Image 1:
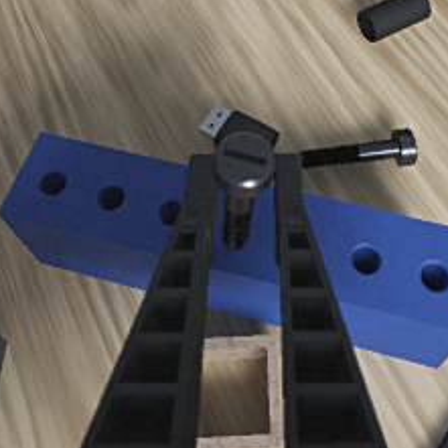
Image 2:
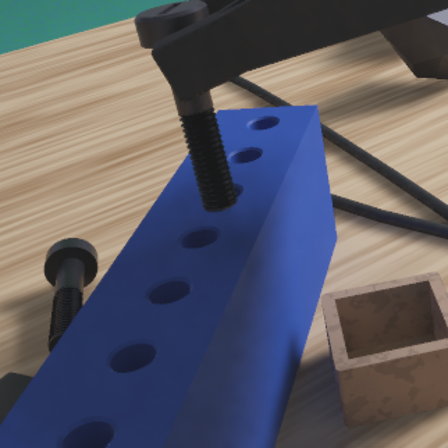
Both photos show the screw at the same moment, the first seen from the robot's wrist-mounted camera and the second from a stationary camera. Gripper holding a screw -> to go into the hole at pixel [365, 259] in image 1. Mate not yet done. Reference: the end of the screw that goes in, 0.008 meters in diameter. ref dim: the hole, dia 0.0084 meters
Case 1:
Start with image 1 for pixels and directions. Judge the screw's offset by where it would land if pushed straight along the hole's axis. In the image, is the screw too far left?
Yes
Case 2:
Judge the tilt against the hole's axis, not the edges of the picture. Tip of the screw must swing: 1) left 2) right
2
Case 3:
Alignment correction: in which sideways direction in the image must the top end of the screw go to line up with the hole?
Left
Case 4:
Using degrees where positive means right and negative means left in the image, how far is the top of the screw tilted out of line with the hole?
5.0°
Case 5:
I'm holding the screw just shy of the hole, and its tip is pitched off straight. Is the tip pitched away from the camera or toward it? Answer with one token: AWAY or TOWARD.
TOWARD
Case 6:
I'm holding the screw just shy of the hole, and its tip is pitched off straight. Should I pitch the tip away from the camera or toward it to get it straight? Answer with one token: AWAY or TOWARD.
AWAY
